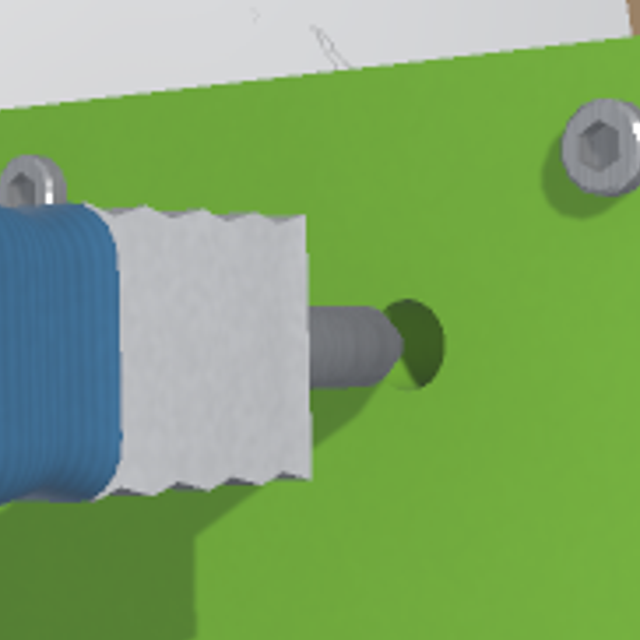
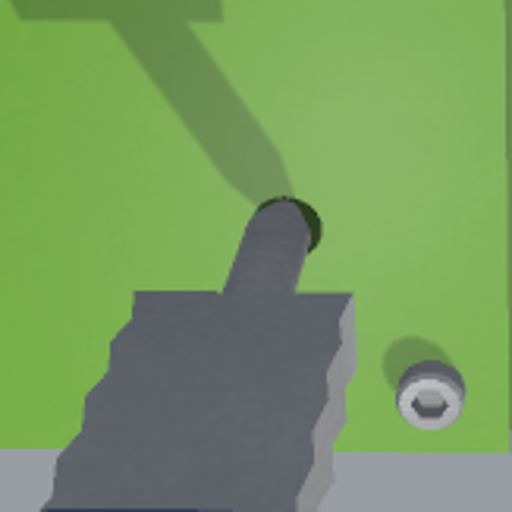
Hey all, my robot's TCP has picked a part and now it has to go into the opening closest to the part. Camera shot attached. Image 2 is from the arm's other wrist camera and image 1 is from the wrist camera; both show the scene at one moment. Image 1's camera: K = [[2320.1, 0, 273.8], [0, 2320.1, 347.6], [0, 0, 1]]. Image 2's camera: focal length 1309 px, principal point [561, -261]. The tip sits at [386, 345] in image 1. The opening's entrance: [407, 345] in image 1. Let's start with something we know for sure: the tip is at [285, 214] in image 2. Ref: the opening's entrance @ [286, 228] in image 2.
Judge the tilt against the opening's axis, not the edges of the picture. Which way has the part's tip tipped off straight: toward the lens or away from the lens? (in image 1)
Away from the lens, by 2°.
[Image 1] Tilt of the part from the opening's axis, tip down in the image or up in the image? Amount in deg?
0 degrees
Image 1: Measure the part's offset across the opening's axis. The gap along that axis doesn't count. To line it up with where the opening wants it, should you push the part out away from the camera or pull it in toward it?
Pull in
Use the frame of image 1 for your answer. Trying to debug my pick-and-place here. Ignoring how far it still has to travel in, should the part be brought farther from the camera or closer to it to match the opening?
Closer
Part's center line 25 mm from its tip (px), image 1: [76, 352]
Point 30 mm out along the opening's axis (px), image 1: [5, 353]
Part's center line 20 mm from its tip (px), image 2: [206, 453]
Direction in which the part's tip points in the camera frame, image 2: [0.01, -0.30, 0.95]
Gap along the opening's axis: 0.2 mm
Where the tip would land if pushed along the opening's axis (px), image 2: [285, 212]
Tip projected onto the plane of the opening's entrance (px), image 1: [388, 345]
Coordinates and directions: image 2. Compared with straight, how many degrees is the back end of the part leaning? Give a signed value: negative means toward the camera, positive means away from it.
+2°
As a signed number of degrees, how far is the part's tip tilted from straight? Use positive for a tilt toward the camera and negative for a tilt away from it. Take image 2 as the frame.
+2°
